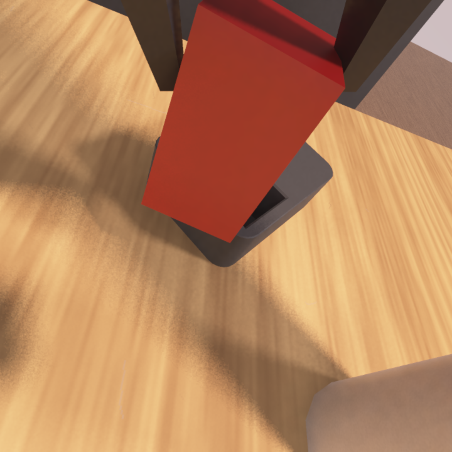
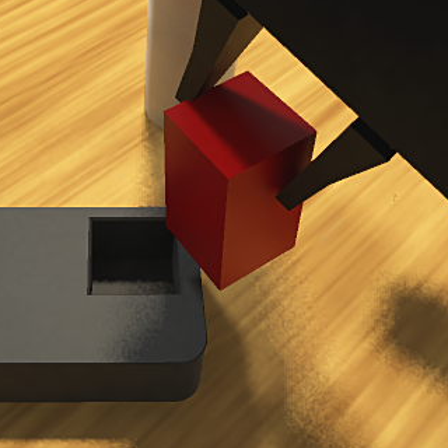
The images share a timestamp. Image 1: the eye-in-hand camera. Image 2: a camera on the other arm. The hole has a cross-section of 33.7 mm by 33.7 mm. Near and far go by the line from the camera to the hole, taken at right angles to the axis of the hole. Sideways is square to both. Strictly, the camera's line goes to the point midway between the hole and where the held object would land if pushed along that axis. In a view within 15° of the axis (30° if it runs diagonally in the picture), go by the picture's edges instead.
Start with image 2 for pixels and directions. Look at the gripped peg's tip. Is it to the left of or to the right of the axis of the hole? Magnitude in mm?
34.2 mm right
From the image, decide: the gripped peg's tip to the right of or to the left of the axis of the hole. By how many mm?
34.2 mm right
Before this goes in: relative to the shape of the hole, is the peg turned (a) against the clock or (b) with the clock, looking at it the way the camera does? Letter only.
a
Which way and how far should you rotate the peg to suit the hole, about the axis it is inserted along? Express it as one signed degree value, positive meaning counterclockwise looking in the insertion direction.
-31°
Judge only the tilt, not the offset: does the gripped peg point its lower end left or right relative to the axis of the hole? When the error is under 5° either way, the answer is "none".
none
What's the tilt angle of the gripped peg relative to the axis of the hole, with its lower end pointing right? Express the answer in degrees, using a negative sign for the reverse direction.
4
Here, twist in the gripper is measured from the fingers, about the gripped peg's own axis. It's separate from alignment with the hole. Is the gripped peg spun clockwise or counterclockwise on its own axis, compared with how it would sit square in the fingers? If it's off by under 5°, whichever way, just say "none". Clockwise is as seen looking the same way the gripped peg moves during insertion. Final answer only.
Clockwise
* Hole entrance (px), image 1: (243, 186)
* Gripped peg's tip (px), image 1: (199, 193)
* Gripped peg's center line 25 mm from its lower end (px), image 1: (223, 142)
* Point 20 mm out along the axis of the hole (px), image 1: (261, 157)
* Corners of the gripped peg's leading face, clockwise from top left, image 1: (172, 149), (245, 184), (230, 243), (141, 204)
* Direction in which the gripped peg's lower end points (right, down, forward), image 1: [-0.38, 0.57, 0.73]
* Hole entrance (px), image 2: (134, 254)
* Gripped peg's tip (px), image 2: (229, 236)
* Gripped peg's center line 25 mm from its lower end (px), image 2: (232, 193)
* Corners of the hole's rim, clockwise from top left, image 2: (91, 219), (175, 219), (181, 292), (89, 293)
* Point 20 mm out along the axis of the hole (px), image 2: (135, 222)
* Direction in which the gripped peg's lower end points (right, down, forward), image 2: [0.07, 0.70, 0.72]
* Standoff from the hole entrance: 14.0 mm
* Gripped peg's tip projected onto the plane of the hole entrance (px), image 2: (225, 257)
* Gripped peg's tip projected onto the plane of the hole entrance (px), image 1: (189, 213)
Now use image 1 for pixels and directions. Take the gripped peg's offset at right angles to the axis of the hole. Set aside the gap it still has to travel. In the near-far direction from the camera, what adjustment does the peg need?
Move it farther from the camera.
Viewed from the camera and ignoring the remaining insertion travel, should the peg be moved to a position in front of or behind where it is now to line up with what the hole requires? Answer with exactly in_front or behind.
behind
